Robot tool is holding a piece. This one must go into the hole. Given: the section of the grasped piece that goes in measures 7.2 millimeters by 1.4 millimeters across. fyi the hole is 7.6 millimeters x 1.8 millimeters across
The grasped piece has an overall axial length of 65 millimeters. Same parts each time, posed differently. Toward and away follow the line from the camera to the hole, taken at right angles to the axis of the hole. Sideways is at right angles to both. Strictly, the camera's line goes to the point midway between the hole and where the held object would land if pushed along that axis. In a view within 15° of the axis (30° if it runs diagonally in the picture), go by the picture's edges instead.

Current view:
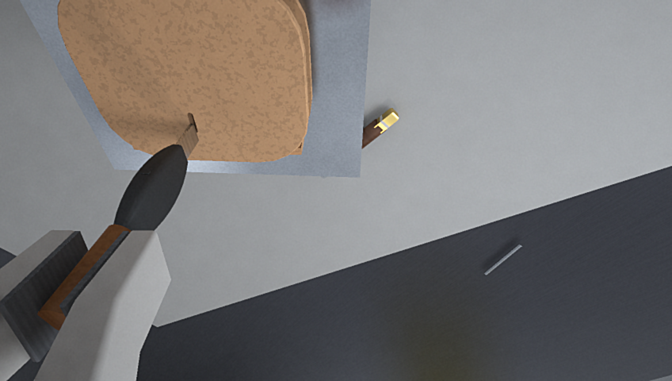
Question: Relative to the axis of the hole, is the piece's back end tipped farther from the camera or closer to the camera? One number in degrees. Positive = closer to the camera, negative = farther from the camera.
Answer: -3
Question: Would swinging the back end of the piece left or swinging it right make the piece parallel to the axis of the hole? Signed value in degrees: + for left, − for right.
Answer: -3
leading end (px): [194, 132]
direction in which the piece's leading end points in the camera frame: [0.12, -0.70, 0.70]

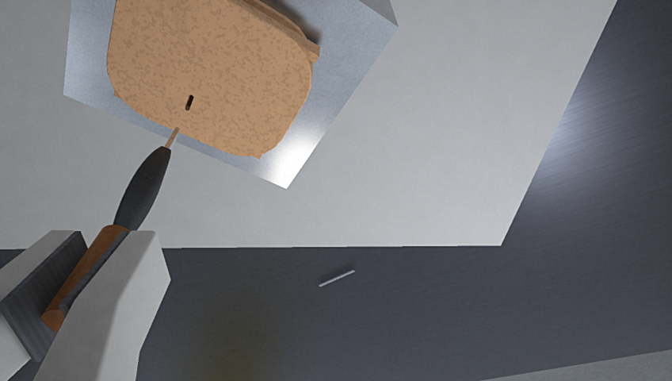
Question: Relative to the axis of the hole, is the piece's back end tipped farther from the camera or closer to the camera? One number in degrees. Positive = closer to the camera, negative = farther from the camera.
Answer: 0
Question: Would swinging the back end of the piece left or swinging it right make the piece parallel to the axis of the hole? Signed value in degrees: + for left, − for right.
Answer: 0
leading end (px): [175, 134]
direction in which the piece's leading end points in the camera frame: [0.01, -0.69, 0.72]
